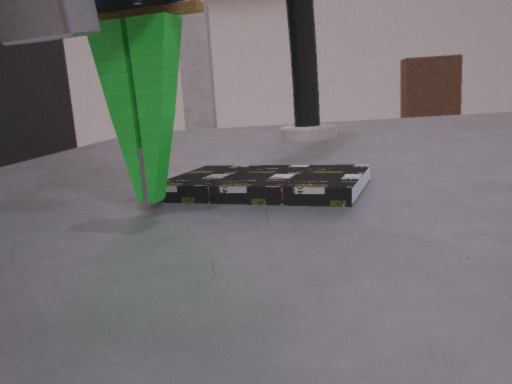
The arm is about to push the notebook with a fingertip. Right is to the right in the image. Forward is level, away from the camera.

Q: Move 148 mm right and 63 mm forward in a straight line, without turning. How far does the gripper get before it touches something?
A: About 21 mm
